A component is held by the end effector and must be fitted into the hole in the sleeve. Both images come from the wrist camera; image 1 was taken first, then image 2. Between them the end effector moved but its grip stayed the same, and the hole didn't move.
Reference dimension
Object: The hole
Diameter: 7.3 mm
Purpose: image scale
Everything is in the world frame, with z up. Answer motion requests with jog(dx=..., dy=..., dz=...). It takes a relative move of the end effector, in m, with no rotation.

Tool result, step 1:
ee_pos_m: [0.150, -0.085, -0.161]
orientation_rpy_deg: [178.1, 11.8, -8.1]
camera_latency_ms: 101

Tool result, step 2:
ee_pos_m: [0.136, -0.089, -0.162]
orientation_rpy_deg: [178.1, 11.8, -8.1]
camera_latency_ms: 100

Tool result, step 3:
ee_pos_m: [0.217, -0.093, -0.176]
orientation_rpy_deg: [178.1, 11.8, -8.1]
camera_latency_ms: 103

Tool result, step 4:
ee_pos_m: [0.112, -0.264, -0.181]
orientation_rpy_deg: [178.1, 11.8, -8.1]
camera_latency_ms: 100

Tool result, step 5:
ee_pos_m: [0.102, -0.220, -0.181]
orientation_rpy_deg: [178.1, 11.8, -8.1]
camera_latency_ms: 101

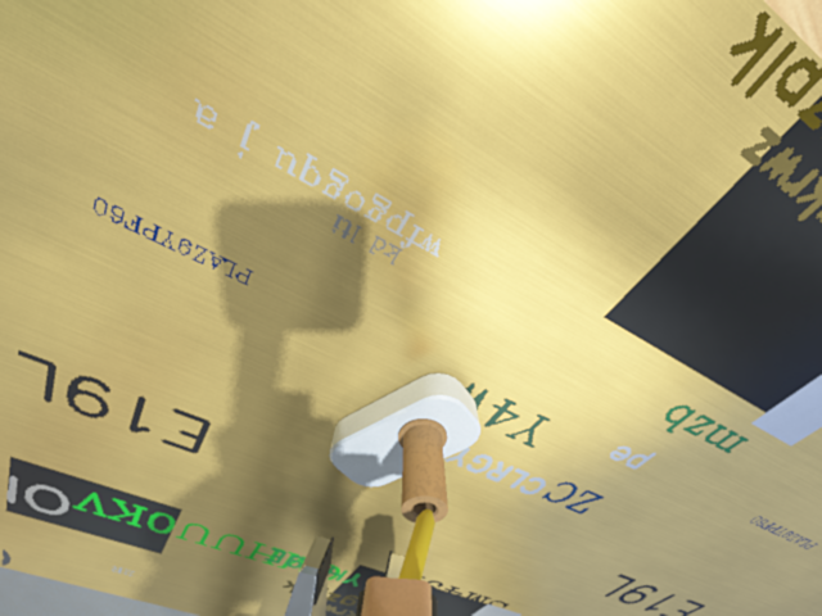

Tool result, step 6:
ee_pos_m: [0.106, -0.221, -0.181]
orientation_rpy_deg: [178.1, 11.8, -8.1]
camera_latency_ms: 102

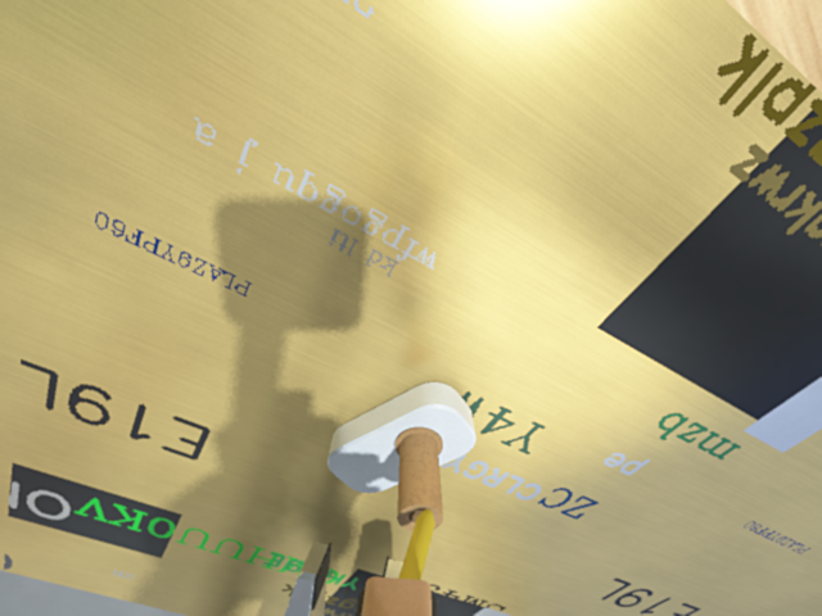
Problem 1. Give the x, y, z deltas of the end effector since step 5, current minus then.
[0.004, -0.001, 0.000]

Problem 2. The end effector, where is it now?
[0.106, -0.221, -0.181]
